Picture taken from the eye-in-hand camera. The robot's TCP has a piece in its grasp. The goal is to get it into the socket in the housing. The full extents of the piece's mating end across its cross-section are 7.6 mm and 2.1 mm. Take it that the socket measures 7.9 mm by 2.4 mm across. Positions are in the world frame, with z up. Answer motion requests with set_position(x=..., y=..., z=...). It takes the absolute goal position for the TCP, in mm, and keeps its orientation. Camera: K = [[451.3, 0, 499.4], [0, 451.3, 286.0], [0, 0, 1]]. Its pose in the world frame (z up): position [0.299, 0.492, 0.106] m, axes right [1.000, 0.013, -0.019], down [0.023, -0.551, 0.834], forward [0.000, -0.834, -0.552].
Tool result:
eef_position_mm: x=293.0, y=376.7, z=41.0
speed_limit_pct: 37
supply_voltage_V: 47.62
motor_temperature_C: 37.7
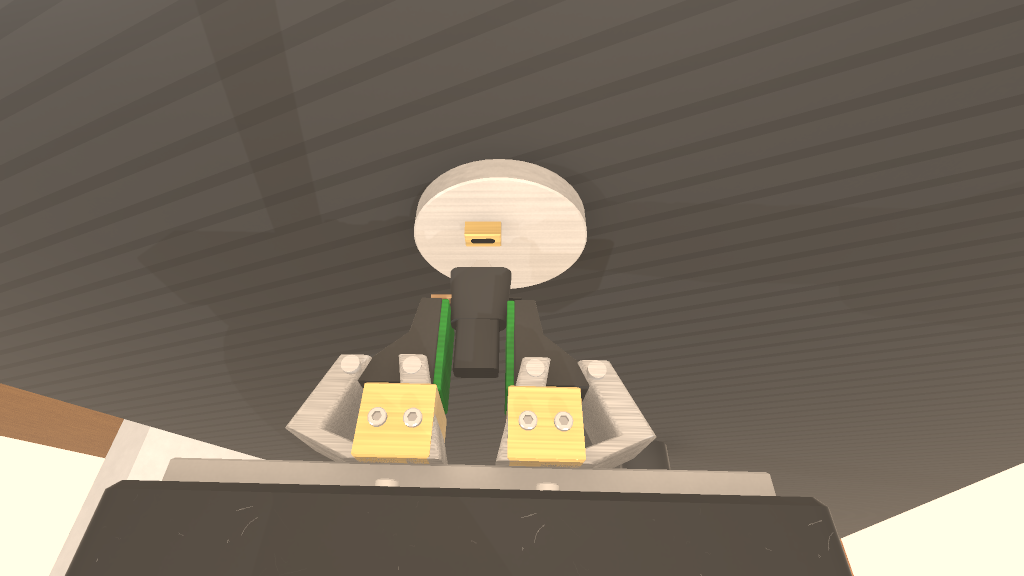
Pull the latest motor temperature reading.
37.7 C
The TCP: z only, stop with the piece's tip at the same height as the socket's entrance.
set_position(x=293.0, y=376.7, z=33.2)
